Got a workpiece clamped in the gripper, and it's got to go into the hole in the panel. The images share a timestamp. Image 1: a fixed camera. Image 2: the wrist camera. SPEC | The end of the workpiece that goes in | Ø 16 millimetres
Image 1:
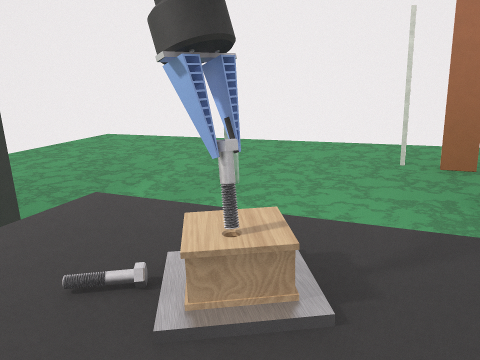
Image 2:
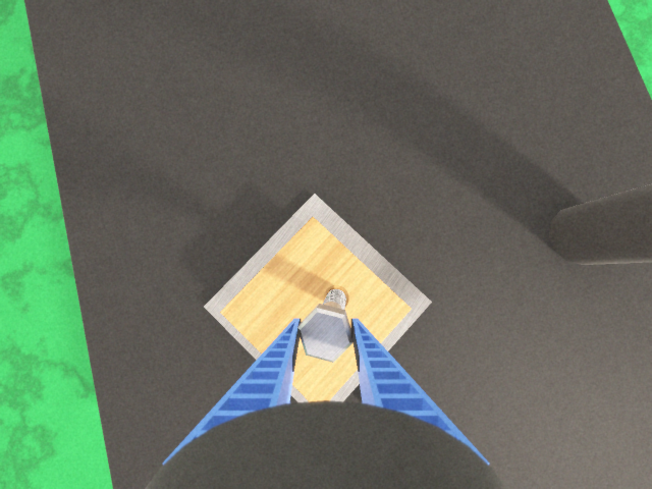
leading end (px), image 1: [231, 227]
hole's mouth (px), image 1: [232, 233]
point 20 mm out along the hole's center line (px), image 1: [231, 214]
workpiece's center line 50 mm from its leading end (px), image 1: [227, 178]
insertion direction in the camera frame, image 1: [0.03, 0.97, 0.26]
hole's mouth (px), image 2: [336, 297]
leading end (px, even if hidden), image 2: [336, 298]
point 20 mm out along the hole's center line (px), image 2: [337, 299]
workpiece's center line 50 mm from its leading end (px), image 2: [331, 315]
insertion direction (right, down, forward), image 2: [0.00, 0.12, 0.99]
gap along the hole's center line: 0.58 cm
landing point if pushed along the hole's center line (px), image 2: [336, 298]
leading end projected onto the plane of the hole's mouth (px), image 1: [232, 233]
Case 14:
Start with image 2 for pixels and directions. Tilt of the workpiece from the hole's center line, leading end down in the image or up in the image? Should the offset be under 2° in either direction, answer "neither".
up
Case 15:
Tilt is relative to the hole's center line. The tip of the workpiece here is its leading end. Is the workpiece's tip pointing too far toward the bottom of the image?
No
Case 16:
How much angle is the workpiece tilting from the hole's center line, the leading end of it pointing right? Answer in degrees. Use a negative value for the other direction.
6
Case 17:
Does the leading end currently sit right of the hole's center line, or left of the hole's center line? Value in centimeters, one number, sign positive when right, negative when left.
-0.01
